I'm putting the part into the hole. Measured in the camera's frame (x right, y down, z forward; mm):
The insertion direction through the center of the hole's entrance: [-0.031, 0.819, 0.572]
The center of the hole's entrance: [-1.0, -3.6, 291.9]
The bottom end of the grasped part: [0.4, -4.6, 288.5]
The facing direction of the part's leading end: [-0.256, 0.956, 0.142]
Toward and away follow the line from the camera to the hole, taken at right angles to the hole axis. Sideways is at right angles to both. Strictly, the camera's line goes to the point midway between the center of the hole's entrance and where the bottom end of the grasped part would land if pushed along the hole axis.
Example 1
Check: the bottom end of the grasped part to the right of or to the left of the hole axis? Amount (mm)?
right, 1.4 mm
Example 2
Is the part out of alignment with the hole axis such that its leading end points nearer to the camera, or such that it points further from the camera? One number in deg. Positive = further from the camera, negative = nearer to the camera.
-27
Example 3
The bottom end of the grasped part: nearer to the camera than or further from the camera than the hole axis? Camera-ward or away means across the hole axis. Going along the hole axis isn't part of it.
nearer
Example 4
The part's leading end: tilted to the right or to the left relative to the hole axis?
left
